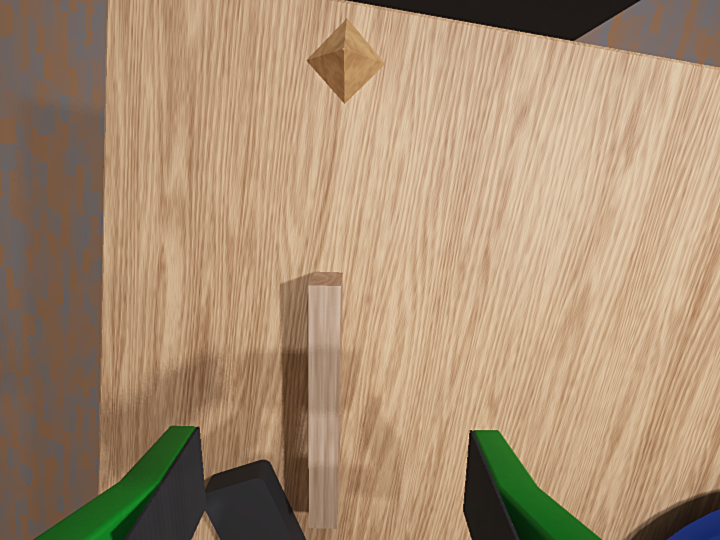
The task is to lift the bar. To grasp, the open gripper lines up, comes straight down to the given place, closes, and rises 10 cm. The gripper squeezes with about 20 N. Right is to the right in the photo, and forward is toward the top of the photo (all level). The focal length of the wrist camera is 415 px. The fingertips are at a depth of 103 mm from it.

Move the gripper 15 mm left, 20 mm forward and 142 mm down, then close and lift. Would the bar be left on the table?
No

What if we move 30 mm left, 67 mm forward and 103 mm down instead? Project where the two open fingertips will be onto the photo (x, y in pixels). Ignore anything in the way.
(207, 182) and (351, 184)

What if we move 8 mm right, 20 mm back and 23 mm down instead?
(261, 470) and (470, 473)

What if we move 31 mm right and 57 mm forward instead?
(323, 240) and (624, 245)

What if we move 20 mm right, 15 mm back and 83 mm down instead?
(319, 367) and (463, 369)

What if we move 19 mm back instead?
(209, 530) and (461, 533)
